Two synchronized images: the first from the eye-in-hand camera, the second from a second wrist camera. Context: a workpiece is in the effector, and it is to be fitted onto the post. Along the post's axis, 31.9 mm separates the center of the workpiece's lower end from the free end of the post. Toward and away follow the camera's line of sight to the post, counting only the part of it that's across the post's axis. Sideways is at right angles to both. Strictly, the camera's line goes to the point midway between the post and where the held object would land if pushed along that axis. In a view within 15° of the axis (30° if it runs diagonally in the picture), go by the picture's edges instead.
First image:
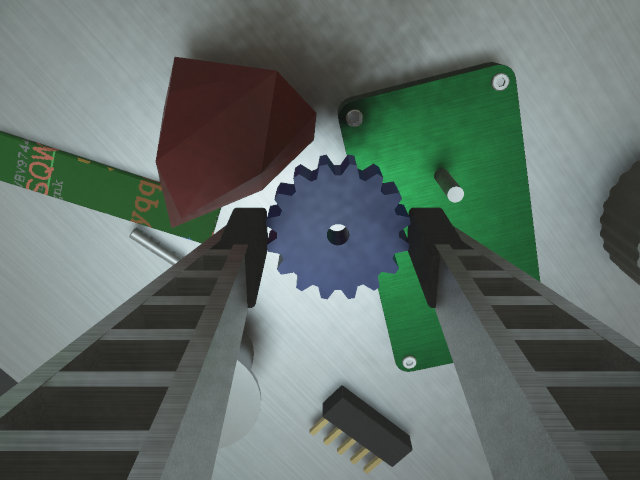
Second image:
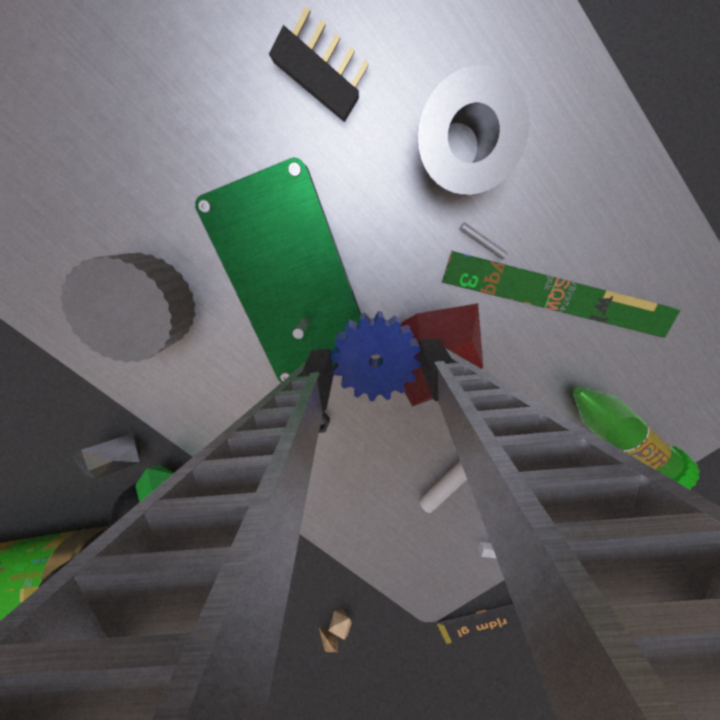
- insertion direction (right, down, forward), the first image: [0.00, -0.36, 0.93]
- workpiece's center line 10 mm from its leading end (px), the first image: (338, 234)
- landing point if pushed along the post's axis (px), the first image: (334, 186)
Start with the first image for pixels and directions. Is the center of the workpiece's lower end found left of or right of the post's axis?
left
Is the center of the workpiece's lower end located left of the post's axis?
yes
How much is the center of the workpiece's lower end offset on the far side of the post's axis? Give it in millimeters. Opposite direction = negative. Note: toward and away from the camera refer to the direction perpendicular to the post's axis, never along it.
-18
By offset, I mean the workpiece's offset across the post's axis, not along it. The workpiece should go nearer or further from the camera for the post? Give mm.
Further, 18 mm.
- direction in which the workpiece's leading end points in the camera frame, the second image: [0.00, -0.36, 0.93]
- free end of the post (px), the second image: (298, 333)
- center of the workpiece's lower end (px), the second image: (375, 352)
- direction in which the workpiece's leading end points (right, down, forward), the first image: [0.00, -0.36, 0.93]
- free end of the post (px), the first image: (455, 194)
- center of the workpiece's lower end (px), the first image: (336, 221)
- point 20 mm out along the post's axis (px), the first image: (471, 215)
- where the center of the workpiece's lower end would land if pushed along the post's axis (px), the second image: (373, 331)
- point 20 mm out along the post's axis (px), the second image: (290, 346)
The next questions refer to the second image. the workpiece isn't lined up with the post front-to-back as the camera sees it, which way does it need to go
back, away from the camera
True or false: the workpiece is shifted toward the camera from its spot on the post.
True
